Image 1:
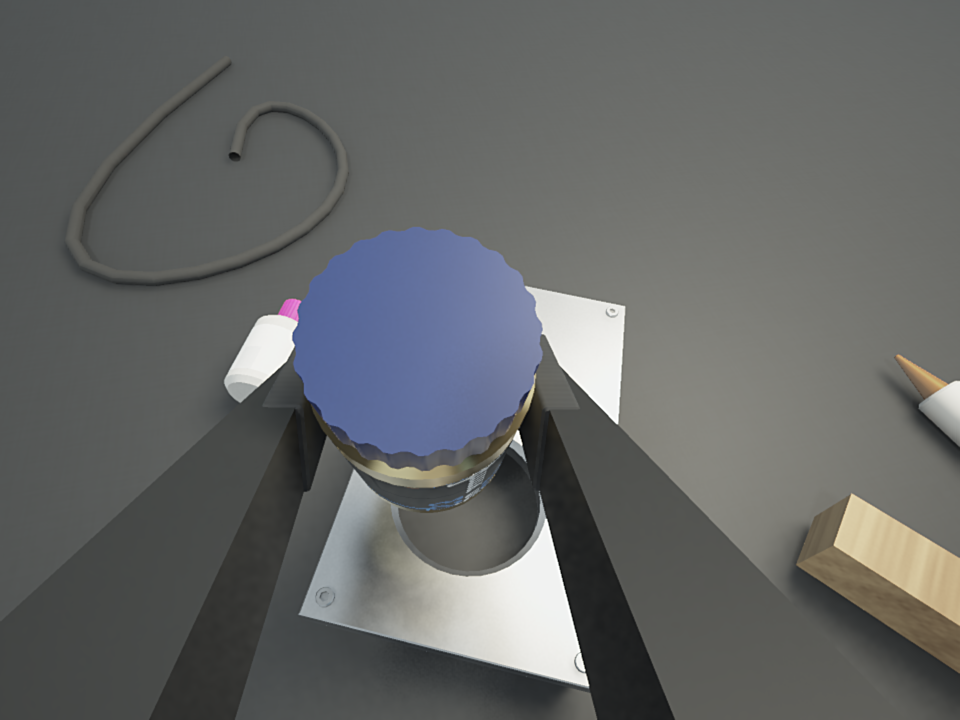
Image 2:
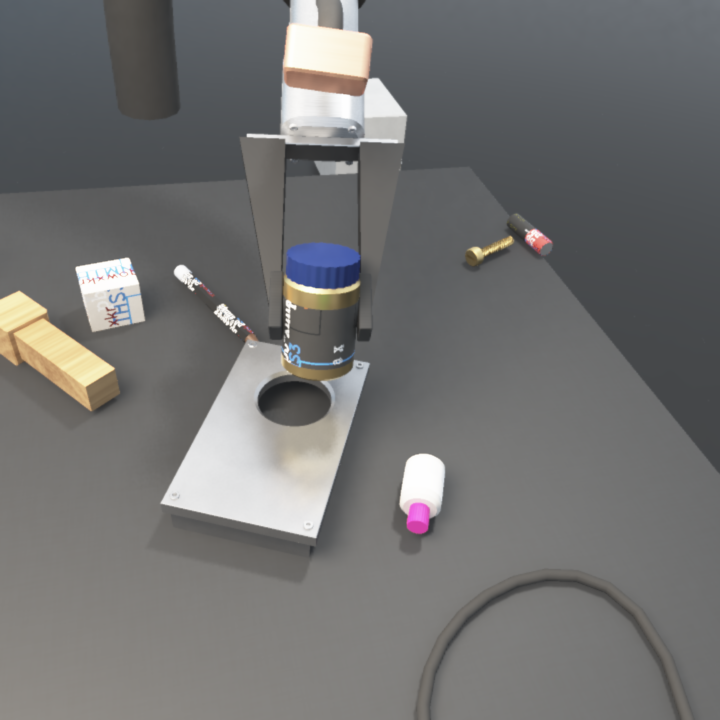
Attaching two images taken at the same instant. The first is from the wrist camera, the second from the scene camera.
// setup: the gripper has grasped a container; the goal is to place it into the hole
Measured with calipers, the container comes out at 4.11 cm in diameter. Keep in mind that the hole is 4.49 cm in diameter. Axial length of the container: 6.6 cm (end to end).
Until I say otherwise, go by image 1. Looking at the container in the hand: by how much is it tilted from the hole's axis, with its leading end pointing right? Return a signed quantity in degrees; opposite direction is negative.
0
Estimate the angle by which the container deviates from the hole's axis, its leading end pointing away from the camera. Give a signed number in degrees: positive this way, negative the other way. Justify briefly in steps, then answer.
Leading end at (429, 434)
50 mm back along its center line: (422, 368)
If it were straight, that would be at (429, 313)
The difference has a component of 50.4 px toward the camera
At about 4.19 px/mm, that's 50.4 / 4.19 = 12.0 mm
Its upper end leans asin(12.0 / 50) = 14° that way, so its leading end points away from the camera
So: 14
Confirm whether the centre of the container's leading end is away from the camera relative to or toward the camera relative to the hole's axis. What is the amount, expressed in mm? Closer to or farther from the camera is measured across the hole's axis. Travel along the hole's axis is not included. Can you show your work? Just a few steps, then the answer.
Image 1: leading end at (429, 434), hole at (469, 494)
Image 2: leading end at (317, 365), hole at (294, 396)
Let g be the gap along the axis, d the offset away from image 1's camera, and s the offset to the right in image 1
s ≈ -13.0 mm
In image 1 it looks 13.5 mm out along the axis: 0.38 g + 0.92 d + 0.09 s = 13.5
In image 2 it looks 18.2 mm out along the axis: 0.71 g - 0.7 d + 0.07 s = 18.2
Solving: g = 30.3 mm, d = 3.4 mm
So: Away, 3.4 mm
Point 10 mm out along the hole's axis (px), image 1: (471, 481)
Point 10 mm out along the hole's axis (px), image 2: (294, 384)
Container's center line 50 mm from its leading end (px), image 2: (322, 283)
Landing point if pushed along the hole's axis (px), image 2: (315, 402)
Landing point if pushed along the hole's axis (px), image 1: (429, 480)
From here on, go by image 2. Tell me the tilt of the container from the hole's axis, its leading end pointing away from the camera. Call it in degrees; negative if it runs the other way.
-14
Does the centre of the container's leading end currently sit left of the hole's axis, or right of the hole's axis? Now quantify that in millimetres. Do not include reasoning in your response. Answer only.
Right, 12.7 mm
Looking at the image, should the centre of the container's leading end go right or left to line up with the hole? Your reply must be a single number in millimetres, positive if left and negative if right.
12.7
